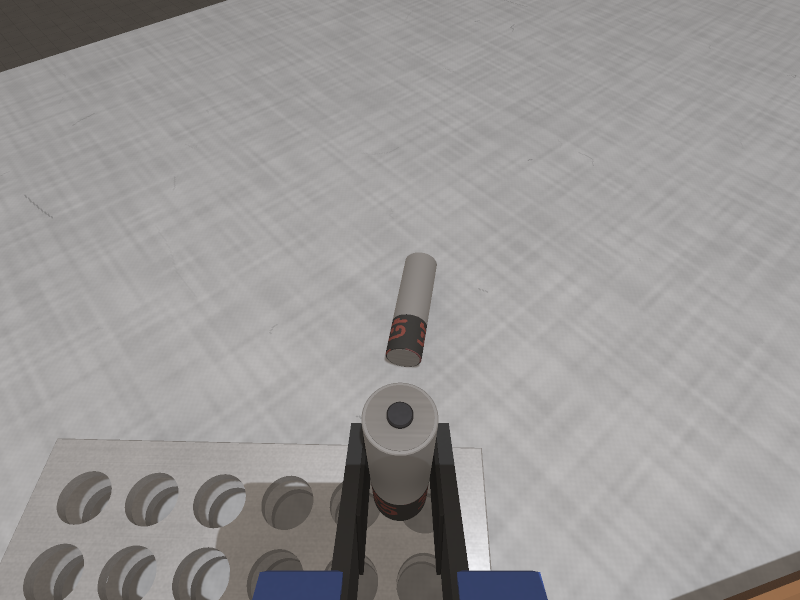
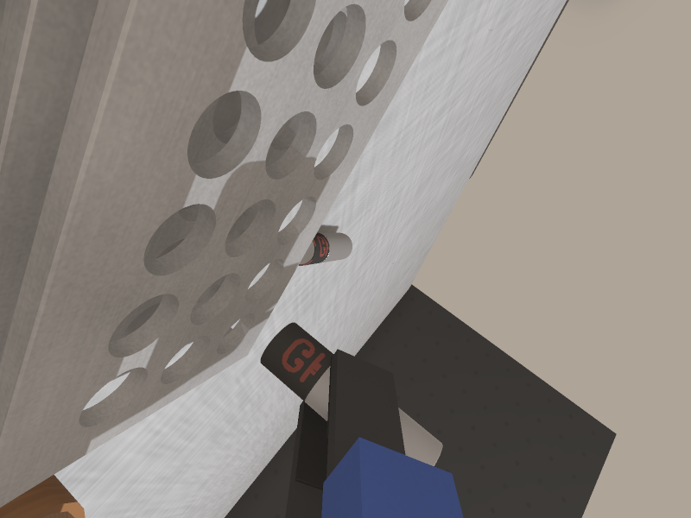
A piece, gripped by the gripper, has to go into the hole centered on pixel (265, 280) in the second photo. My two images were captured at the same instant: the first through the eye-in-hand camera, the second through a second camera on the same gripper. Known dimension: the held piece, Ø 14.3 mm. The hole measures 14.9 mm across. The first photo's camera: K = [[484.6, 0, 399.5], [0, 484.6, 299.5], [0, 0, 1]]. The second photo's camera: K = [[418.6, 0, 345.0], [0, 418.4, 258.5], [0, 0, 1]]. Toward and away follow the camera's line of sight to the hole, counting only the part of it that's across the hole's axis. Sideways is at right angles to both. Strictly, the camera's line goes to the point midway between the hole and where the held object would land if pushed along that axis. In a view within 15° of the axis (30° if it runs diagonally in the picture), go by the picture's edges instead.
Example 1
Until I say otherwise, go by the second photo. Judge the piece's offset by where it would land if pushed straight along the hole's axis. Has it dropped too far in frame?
Yes
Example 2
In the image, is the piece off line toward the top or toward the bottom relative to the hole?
Toward the bottom
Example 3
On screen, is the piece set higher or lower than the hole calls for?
lower
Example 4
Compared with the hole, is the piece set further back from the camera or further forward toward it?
Further back
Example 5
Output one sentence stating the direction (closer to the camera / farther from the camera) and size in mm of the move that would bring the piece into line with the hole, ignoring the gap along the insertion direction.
Move it 7 mm closer to the camera.
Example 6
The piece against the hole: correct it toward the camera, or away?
toward the camera
